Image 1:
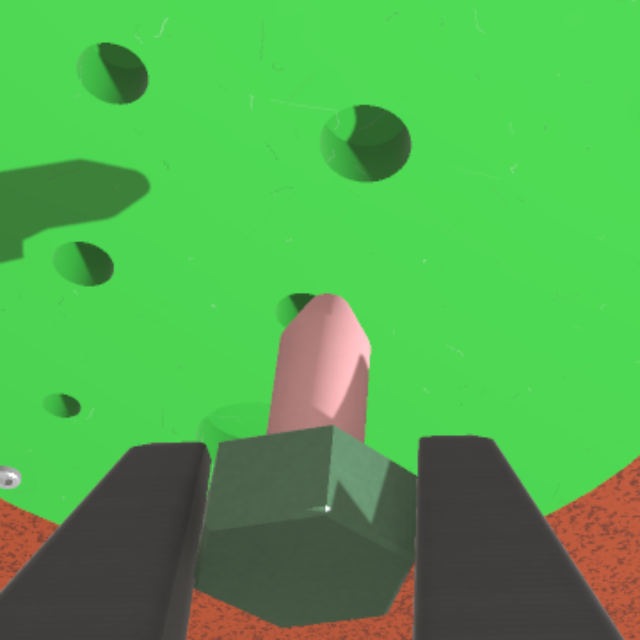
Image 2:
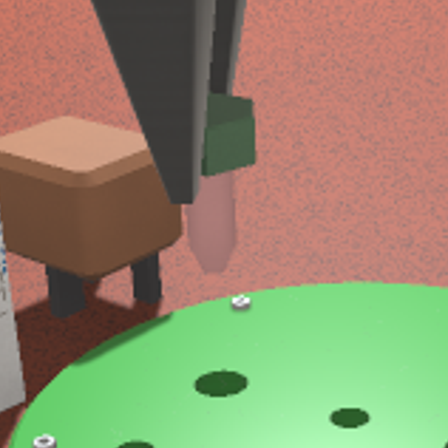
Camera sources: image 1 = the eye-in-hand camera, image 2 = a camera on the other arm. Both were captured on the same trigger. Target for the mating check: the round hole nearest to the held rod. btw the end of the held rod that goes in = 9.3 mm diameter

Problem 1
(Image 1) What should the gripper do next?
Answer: Swing the held rod's back end 3 deg to the right, pivoting on its tip. Shift the held rod 3.9 mm to the right and 1.5 mm nearer to the camera. Then push it straight in.
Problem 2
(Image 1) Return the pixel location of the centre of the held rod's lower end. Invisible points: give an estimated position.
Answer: (329, 308)
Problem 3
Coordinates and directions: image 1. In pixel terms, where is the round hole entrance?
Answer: (365, 144)
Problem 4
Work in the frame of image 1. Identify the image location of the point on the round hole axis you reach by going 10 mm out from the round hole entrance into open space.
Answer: (365, 195)
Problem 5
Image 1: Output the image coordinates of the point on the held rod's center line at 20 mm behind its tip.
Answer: (313, 459)
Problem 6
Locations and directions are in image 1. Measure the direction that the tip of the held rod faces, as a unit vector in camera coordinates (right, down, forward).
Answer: [-0.01, -0.76, 0.65]
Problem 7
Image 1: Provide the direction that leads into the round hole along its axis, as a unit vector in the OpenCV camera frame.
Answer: [-0.06, -0.74, 0.66]
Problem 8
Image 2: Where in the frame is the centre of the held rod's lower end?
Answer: (214, 268)
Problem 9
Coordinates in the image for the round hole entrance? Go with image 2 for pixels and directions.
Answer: (221, 383)
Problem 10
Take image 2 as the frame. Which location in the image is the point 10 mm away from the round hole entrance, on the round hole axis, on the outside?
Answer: (218, 340)
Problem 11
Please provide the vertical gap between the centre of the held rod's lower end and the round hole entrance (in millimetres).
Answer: 27.7
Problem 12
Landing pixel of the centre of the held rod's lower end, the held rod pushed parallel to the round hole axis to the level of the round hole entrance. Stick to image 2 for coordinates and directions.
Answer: (222, 393)
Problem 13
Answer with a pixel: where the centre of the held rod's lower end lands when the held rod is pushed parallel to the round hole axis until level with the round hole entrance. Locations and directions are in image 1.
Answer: (334, 153)
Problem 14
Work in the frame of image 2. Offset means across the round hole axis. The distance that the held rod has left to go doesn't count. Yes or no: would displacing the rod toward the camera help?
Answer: No
